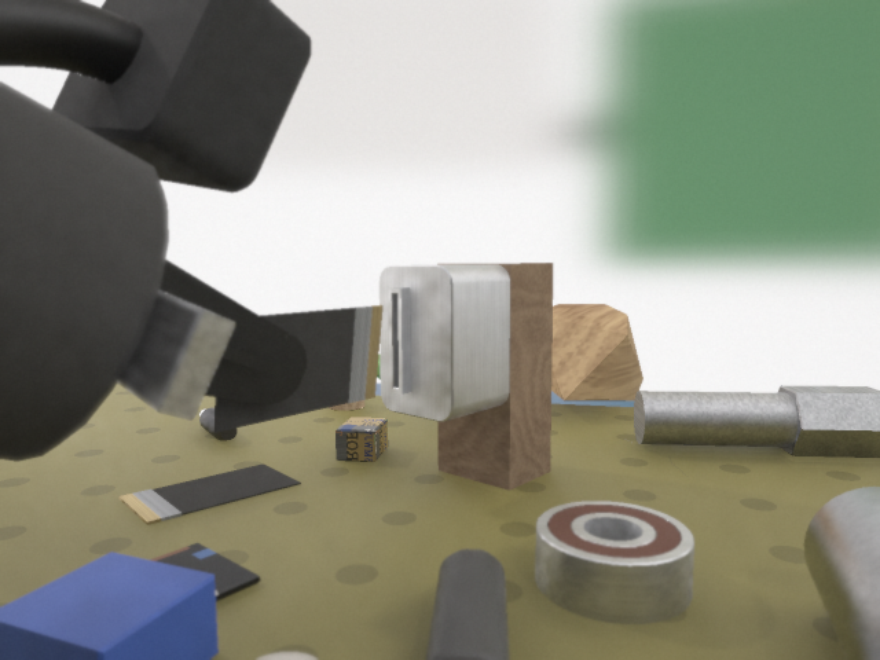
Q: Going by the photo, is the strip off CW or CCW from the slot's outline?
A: It's off 9° CW.
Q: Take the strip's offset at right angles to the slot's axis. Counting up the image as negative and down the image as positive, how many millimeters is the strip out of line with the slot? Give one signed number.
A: +2 mm
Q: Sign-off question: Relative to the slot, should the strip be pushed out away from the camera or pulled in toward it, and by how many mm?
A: Out away from the camera, 3 mm
